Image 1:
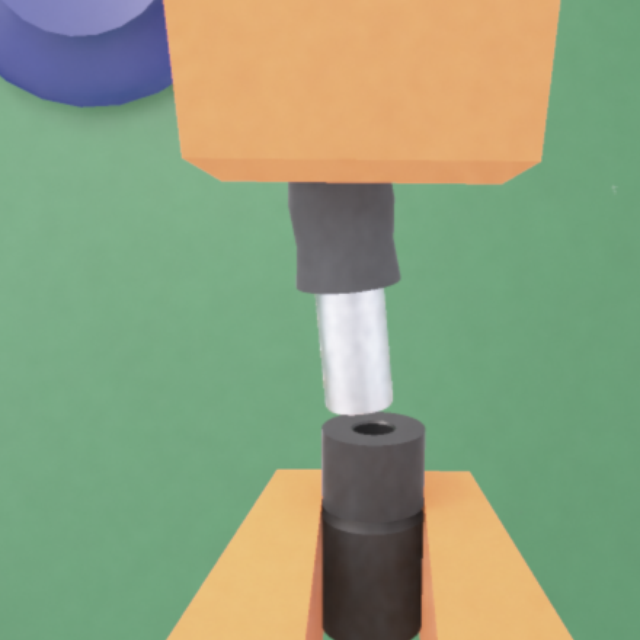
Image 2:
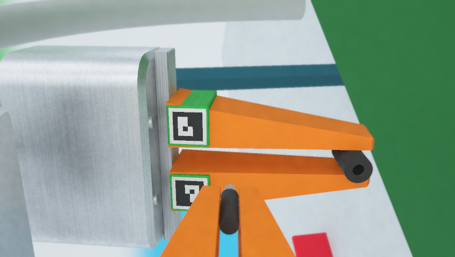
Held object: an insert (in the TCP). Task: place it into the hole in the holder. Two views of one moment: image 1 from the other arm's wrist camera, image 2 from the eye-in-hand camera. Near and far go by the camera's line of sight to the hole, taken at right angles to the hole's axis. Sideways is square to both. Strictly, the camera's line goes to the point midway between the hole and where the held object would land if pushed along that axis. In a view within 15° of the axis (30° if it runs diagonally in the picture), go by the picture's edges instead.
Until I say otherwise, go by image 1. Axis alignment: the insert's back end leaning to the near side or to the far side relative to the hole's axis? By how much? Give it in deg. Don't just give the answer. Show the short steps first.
Tip at (359, 404)
10 mm back along its center line: (344, 237)
If it were straight, that would be at (360, 236)
The difference has a component of 0.0 px to the far side
At about 2.88 px/mm, that's 0.0 / 2.88 = 0.0 mm
Its back end leans asin(0.0 / 10) = 0° that way
Answer: 0°
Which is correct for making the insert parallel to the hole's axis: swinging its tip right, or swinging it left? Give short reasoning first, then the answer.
Tip at (359, 404)
10 mm back along its center line: (344, 237)
If it were straight, that would be at (360, 236)
The difference has a component of 16.0 px left
At about 17.56 px/mm, that's 16.0 / 17.56 = 0.9 mm
Its back end leans asin(0.9 / 10) = 5° that way, so its tip points right
Answer: Left
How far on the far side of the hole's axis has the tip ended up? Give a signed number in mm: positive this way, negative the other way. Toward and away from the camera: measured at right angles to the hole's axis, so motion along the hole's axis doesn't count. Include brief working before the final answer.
Image 1: tip at (359, 404), hole at (373, 427)
Image 2: tip at (229, 189), hole at (358, 170)
Let g be the gap along the axis, d the offset away from image 1's camera, and s the offset to the right in image 1
s ≈ -1.1 mm
In image 1 it looks 1.4 mm out along the axis: 0.95 g + 0.33 d = 1.4
In image 2 it looks -39.6 mm across the axis (right is positive): 0.81 d - 0.59 s = -39.6
Solving: g = 18.7 mm, d = -49.7 mm
Answer: -49.7
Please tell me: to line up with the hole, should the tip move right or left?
Right
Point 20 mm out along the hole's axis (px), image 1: (375, 241)
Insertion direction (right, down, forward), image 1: [-0.01, 0.97, 0.22]
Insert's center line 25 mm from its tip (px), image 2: (229, 220)
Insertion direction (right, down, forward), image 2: [0.01, -0.31, 0.95]
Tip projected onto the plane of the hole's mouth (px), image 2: (230, 167)
